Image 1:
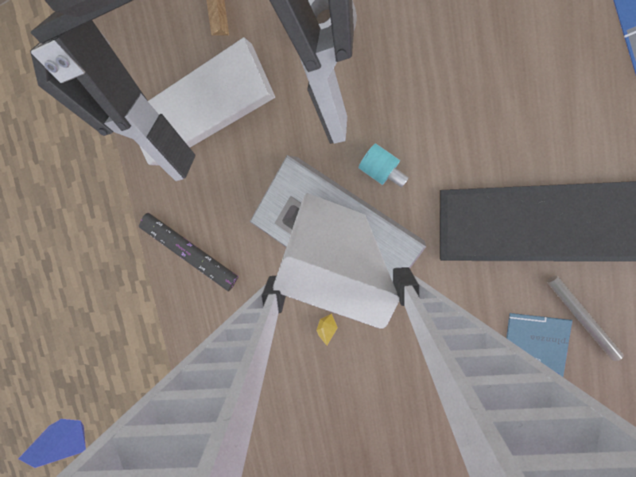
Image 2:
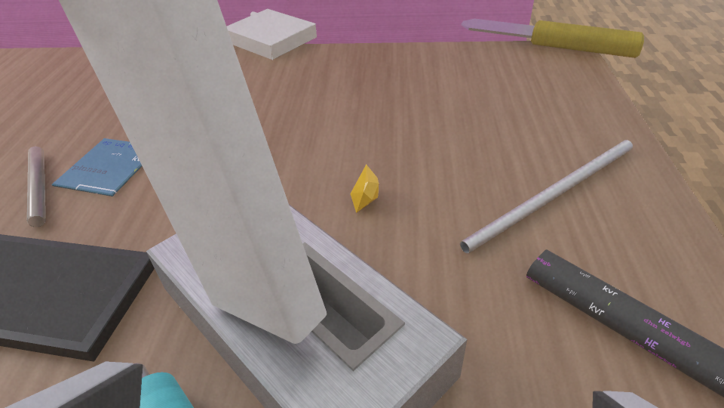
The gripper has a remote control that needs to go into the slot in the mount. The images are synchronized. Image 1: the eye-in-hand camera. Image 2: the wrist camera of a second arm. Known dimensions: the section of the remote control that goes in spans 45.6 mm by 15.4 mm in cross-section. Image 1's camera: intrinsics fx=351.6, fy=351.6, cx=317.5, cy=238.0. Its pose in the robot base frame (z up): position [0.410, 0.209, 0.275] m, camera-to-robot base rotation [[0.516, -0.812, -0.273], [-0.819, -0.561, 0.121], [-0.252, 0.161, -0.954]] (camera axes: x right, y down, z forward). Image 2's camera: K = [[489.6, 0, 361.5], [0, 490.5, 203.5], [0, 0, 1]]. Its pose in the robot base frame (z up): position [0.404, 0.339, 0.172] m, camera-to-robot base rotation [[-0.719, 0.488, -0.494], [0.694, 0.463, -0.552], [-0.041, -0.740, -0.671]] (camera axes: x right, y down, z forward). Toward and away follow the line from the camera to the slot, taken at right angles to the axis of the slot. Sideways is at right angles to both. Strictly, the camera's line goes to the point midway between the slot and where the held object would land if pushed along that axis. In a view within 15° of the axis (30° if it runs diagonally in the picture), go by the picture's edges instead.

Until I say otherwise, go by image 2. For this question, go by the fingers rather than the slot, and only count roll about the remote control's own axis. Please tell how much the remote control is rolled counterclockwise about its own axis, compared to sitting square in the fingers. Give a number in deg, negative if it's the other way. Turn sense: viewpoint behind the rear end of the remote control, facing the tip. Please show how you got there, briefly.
Across its tip, its midline runs from (249, 323) to (281, 293)
Square in the fingers, that would run from (257, 324) to (274, 292)
So it's rolled about 25° clockwise
=> -25

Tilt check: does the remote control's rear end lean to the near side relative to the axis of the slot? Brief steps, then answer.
If it were straight, the remote control would be seen about 38° from end-on
It's seen about 53° from end-on
Its rear end leans 53 - 38 = 15° to the far side, so its tip points to the near side
=> No

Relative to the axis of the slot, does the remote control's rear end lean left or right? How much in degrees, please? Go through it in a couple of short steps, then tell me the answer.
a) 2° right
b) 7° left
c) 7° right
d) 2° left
Tip at (266, 308)
50 mm back along its center line: (211, 181)
If it were straight, that would be at (234, 198)
The difference has a component of 22.4 px left
At about 3.66 px/mm, that's 22.4 / 3.66 = 6.1 mm
Its rear end leans asin(6.1 / 50) = 7° that way, so its tip points right
=> b

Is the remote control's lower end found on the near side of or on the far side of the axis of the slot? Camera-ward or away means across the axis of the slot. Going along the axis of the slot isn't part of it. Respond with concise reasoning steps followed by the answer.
Image 2: tip at (266, 308), slot at (326, 297)
Image 1: tip at (332, 213), slot at (312, 230)
Let g be the gap along the axis, d the offset away from image 2's camera, and s the offset to the right in image 2
s ≈ -21.0 mm
In image 2 it looks -0.1 mm out along the axis: 0.61 g + 0.79 d + 0.08 s = -0.1
In image 1 it looks -3.7 mm across the axis (down is positive): 1.0 d + 0.01 s = -3.7
Solving: g = 7.1 mm, d = -3.5 mm
=> Near side

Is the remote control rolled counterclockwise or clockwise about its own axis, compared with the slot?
Counterclockwise

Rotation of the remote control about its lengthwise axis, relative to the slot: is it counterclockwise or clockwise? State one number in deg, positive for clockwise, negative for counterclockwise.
-11

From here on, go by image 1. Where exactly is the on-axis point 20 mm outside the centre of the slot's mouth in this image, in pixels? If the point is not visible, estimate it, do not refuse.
(304, 234)

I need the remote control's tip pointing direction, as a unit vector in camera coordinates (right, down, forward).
[0.03, -0.31, 0.95]

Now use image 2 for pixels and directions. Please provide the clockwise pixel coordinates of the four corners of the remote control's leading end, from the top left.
(209, 304), (241, 277), (329, 312), (297, 346)

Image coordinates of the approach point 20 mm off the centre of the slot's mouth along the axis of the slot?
(320, 261)

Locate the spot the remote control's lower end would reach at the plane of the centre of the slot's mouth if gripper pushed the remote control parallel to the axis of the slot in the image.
(269, 319)

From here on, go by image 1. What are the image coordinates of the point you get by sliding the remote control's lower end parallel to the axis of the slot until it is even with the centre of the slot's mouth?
(334, 212)

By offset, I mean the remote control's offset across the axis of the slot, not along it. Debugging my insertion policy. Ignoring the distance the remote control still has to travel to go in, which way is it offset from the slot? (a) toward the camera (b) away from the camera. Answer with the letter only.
a
